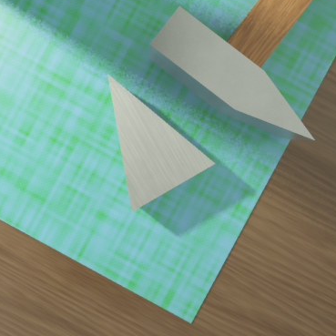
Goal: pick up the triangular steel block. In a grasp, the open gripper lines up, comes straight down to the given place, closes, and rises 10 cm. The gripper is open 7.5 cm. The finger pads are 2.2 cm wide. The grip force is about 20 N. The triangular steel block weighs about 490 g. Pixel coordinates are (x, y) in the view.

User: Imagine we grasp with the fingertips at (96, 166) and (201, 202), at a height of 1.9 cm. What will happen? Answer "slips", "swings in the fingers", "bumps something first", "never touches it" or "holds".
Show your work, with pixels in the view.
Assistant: Way in: clear.
The fingers overlap it by 0.3 cm from their tips.
They meet a corner or a slope.
That's too steep for friction to hold.
Answer: slips
